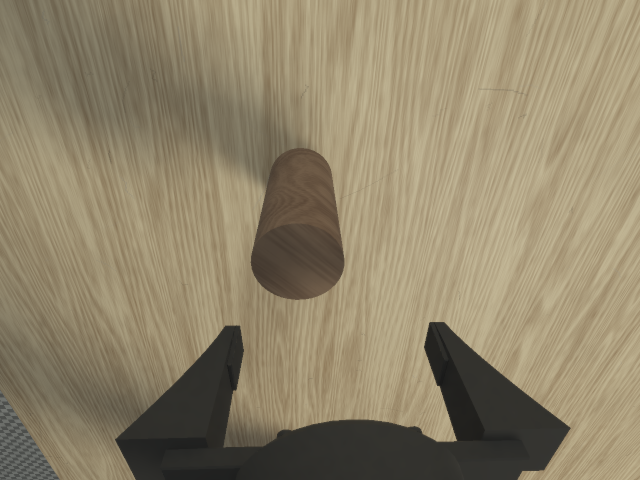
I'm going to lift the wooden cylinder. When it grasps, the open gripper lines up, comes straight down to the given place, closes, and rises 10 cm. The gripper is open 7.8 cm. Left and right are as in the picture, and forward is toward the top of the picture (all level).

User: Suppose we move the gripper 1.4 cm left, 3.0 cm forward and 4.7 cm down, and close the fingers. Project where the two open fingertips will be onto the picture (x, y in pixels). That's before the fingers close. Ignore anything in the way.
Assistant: (221, 222) and (381, 220)

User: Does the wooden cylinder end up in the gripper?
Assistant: Yes.

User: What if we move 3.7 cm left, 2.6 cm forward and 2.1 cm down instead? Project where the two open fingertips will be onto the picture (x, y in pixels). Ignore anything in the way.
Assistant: (157, 260) and (338, 258)

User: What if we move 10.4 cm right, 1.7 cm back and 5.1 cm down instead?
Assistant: (442, 286) and (577, 284)
